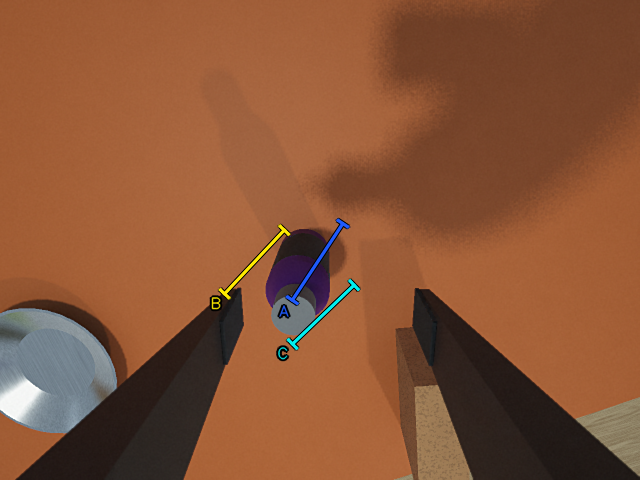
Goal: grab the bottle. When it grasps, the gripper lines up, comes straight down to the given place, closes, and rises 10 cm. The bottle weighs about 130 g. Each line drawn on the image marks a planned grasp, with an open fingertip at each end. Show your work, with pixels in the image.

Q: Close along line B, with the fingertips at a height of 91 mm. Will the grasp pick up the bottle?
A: Open fingertips: (224, 293) and (284, 230)
Way in: clear.
Between the pads: nothing. They close 9 mm to the side of it.
Answer: No.
